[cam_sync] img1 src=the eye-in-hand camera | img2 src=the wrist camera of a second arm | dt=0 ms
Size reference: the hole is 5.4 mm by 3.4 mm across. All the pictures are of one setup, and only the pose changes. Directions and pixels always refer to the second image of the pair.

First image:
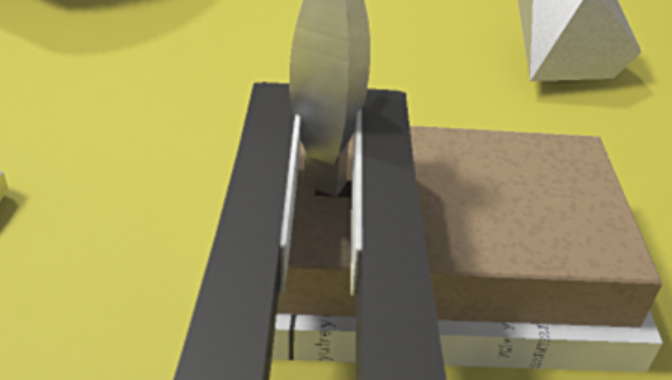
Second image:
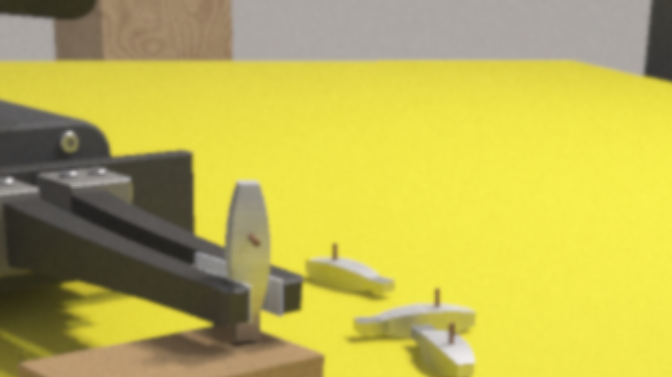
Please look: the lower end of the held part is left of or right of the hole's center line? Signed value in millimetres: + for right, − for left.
0.9
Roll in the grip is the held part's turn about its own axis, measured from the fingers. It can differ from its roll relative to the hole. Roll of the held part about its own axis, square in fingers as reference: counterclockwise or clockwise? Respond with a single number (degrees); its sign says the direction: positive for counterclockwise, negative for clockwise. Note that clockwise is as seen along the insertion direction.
-24
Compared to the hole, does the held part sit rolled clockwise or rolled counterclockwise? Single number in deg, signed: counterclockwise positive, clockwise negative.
-24
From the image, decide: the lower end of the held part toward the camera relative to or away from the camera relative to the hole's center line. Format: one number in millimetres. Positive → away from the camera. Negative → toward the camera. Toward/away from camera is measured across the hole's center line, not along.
0.8

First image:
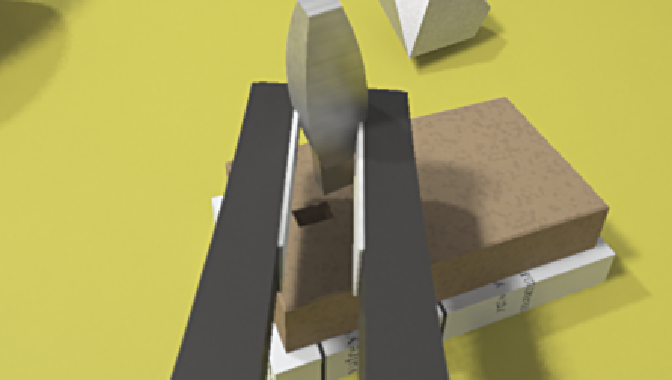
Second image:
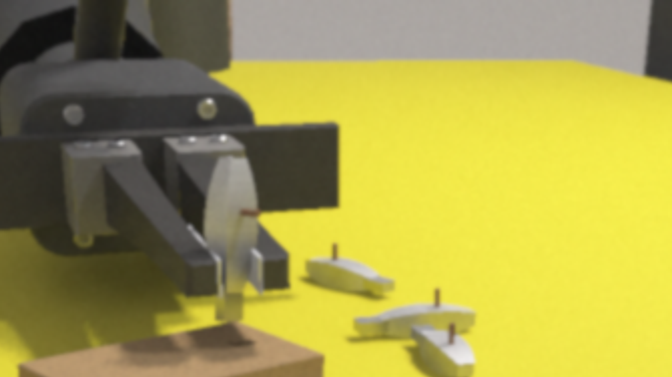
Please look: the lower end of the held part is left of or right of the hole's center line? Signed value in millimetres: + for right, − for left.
-2.7
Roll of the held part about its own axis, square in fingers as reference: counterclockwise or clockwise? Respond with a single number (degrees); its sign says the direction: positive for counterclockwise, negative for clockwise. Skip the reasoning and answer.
27
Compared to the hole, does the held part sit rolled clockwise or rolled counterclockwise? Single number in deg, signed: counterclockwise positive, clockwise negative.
3
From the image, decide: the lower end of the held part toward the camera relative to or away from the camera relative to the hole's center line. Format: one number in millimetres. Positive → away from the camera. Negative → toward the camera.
-2.0

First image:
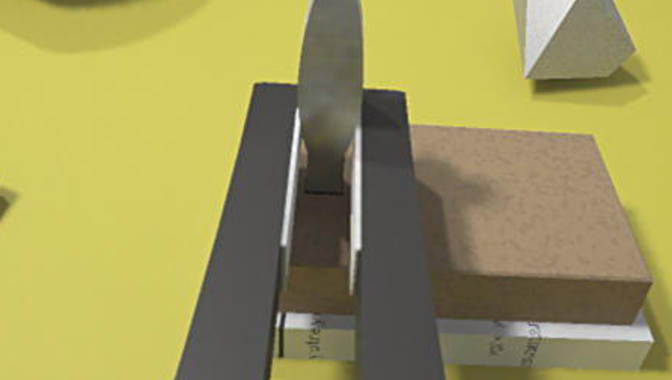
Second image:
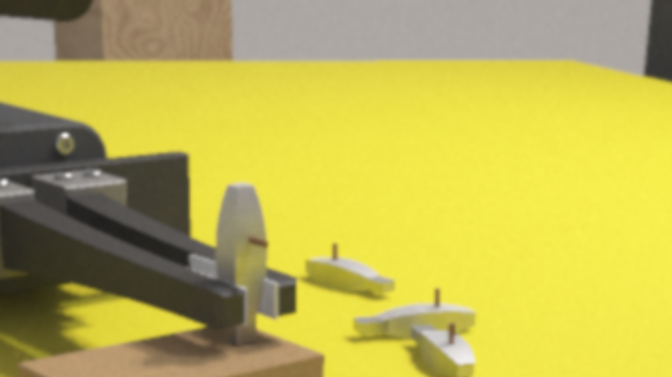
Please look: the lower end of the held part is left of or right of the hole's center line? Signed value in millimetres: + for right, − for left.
0.0
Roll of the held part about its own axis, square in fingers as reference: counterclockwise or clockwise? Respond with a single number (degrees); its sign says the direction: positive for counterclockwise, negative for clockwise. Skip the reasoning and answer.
0
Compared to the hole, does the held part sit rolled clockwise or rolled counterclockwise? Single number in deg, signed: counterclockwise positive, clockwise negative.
0
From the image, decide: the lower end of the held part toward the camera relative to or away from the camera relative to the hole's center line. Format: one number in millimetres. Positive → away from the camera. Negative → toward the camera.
0.0

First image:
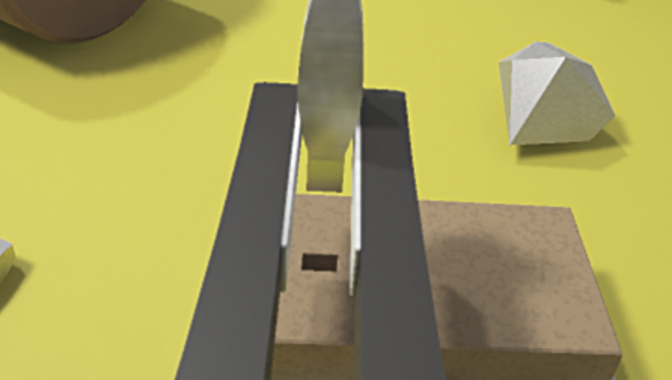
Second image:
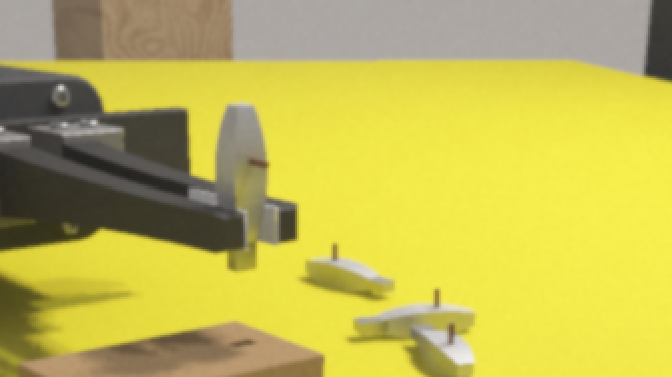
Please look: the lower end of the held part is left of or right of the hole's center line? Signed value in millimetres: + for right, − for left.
0.0
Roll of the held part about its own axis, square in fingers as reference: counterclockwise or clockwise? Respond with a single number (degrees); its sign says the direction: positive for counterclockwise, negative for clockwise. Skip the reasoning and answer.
0
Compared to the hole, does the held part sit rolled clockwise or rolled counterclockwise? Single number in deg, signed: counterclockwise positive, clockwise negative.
0
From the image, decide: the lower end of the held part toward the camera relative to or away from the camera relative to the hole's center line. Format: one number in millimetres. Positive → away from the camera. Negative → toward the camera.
-0.1

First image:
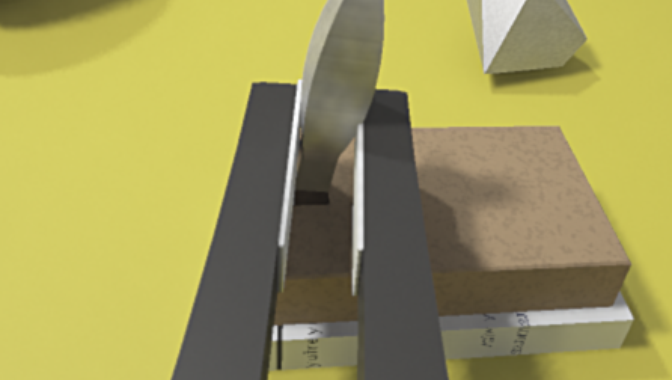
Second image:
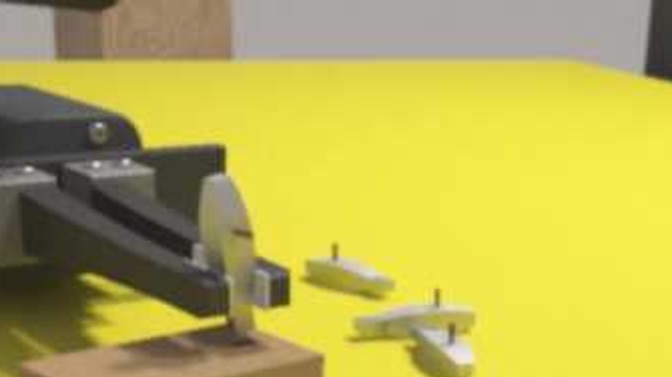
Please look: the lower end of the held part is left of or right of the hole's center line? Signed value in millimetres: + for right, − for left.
0.0
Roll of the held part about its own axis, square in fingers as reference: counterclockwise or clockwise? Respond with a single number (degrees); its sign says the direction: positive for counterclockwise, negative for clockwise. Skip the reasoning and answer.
8
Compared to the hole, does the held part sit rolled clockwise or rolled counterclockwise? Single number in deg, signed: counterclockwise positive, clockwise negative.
1
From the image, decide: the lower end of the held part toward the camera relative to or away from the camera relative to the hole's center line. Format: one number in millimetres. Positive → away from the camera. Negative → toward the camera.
0.0
